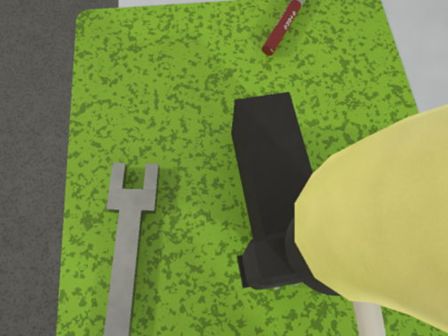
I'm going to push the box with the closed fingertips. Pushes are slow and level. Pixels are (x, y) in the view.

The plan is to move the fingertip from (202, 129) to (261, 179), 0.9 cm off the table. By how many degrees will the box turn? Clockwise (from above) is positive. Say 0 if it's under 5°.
31
